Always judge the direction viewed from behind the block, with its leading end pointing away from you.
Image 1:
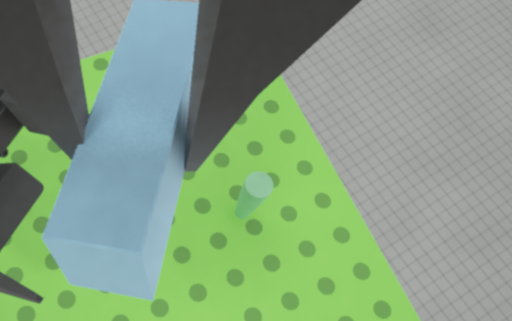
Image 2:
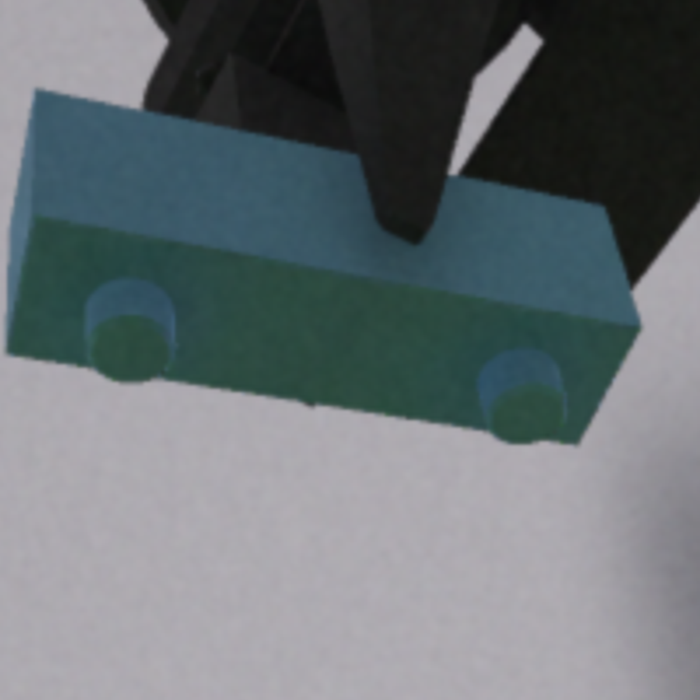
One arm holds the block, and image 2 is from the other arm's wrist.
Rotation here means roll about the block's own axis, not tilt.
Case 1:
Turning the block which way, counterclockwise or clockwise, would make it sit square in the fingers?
counterclockwise
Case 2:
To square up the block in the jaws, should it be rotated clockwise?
no
